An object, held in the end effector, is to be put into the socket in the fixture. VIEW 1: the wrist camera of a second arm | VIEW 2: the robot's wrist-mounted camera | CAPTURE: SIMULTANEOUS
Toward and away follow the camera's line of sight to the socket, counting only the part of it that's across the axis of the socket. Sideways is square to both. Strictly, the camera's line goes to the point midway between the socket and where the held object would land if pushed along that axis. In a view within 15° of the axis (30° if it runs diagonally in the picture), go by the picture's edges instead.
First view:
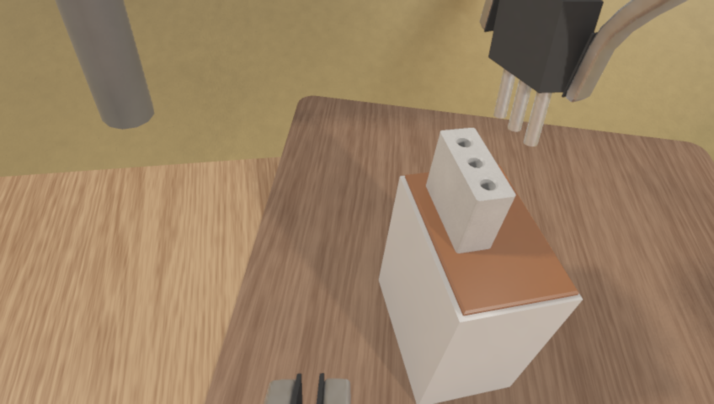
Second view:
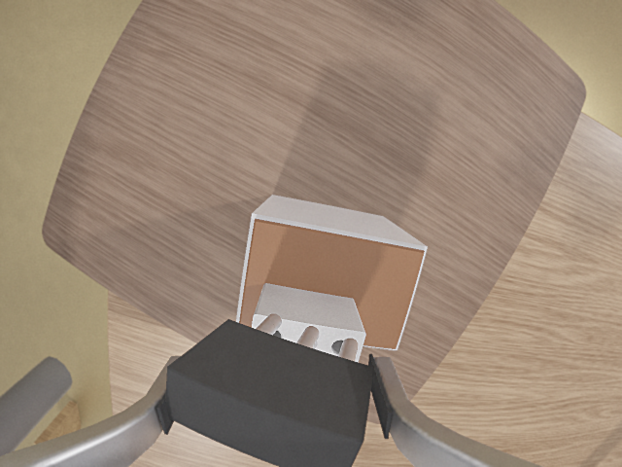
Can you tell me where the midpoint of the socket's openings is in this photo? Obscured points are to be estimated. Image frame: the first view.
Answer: [475, 161]
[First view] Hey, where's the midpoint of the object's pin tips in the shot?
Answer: [514, 128]
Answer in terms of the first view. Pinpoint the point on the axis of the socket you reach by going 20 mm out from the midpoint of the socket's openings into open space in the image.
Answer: [490, 120]
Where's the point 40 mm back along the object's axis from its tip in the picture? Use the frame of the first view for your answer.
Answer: [542, 16]
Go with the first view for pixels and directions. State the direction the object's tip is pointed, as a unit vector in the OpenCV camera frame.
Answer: [-0.05, 0.83, 0.55]
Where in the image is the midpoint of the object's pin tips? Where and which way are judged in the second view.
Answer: [311, 333]
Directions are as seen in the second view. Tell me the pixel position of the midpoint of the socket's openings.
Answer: [306, 343]
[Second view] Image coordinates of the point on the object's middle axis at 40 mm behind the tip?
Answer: [267, 409]
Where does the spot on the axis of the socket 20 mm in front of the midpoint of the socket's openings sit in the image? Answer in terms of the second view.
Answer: [306, 375]
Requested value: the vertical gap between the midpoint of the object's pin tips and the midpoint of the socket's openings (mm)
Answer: 14.3 mm
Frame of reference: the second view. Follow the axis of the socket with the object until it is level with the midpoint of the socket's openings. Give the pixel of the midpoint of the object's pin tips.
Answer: [311, 313]
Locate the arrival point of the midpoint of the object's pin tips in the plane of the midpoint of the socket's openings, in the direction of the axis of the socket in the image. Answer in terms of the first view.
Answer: [502, 157]
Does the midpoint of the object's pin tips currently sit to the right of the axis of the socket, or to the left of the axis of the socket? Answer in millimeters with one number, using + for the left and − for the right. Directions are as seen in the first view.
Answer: -8.9
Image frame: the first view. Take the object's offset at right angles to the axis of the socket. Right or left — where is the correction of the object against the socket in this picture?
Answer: Left
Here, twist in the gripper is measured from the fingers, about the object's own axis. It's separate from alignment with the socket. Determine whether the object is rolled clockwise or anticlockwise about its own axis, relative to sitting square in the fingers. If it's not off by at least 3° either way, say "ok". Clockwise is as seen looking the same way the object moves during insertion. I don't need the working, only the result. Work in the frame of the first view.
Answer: clockwise
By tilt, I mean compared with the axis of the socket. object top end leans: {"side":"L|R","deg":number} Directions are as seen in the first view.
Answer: {"side":"L","deg":7}
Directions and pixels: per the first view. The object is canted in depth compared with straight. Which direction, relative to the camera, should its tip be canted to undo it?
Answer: Away from the camera
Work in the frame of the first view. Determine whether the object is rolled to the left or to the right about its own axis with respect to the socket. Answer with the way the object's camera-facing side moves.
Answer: left
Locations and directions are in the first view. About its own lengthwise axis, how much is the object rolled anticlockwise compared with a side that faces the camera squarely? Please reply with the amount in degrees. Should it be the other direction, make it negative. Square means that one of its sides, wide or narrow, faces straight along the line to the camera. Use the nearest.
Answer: 33
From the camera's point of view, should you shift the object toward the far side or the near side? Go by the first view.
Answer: The near side
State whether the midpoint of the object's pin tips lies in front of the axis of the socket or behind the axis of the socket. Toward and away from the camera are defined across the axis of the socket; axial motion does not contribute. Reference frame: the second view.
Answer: in front
